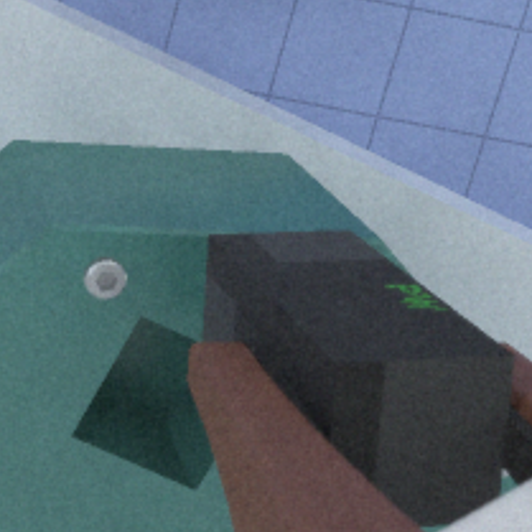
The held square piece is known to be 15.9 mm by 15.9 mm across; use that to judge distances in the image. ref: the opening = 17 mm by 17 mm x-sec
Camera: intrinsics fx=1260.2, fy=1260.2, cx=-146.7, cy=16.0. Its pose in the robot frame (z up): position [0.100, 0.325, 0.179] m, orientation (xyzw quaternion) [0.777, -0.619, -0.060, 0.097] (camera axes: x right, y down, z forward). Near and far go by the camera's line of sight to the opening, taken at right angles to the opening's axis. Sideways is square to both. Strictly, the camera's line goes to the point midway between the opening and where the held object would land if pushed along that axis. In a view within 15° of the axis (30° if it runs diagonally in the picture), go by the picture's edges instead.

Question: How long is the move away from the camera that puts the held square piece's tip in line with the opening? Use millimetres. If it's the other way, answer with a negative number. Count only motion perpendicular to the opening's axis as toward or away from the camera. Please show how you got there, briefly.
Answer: Tip at [274, 300], opening at [168, 404]
Gap along the axis ≈ 5.8 mm
Pushed straight in, it lands at [256, 278]
Its miss has a component of 64.8 px towards the camera
Scale that way ≈ 7.81 px/mm
Offset = 64.8 / 7.81 = 8.3 mm
Answer: 8.3

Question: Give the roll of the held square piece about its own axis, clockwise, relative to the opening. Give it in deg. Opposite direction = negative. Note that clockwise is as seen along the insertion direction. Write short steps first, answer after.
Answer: Across its tip, its midline runs from [204, 303] to [344, 297]
Matched to the opening, that would run from [213, 273] to [335, 327]
So it's rolled about 26° counterclockwise
Answer: -26

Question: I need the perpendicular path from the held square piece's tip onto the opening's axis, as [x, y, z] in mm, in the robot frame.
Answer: [-17.6, 5.4, 0.0]

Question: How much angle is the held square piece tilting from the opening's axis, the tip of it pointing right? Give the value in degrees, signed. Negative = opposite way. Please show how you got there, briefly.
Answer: Tip at [274, 300]
30 mm back along its center line: [417, 443]
If it were straight, that would be at [396, 454]
The difference has a component of 23.1 px right
At about 11.71 px/mm, that's 23.1 / 11.71 = 2.0 mm
Its tail end leans asin(2.0 / 30) = 4° that way, so its tip points left
Answer: -4

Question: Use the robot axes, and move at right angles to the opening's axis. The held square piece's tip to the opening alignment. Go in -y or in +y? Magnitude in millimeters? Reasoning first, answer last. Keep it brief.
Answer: Move right ≈ -16.4 mm, along [0.72, -0.69, 0.00]
Move away from the camera ≈ 8.3 mm, along [-0.69, -0.72, 0.00]
y: -16.4 × -0.69 + 8.3 × -0.72 = 5.3 mm
Answer: 5.3 mm +y

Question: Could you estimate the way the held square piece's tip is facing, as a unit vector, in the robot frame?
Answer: [-0.05, 0.05, -1.00]

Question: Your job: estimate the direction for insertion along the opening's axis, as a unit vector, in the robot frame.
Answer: [0.00, 0.00, -1.00]
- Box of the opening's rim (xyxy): [71, 315, 267, 490]
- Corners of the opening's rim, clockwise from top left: [140, 315], [267, 373], [196, 490], [71, 436]
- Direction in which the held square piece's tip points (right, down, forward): [-0.08, -0.19, 0.98]
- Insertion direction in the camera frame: [-0.03, -0.22, 0.97]
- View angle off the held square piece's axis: 33°
